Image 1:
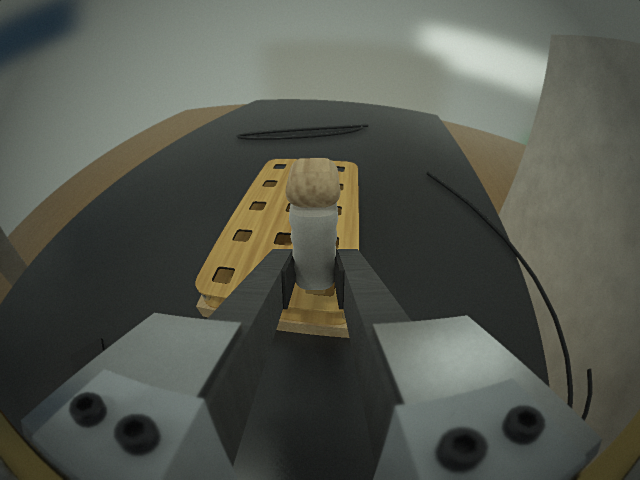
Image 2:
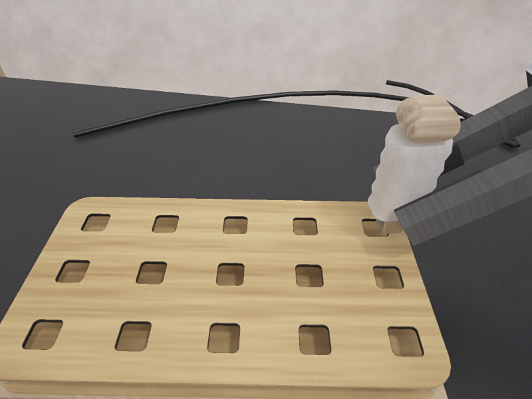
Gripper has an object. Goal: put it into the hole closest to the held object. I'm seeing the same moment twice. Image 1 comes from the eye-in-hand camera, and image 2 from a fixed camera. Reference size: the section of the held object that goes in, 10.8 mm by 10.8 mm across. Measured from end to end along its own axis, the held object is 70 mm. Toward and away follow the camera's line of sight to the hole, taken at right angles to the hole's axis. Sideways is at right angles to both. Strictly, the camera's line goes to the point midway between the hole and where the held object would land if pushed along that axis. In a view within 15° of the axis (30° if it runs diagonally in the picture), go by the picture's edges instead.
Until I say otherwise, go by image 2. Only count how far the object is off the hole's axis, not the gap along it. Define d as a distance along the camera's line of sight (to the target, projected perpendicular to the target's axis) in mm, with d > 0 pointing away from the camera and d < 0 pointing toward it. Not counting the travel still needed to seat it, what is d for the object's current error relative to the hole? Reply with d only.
-2
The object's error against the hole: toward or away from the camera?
Toward
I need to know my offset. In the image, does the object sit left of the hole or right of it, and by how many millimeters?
Right of it, 6 mm
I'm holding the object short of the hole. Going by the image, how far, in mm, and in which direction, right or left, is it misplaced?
6 mm, right
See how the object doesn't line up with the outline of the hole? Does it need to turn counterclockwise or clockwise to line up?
clockwise
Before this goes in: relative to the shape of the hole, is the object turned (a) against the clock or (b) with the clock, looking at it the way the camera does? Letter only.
a
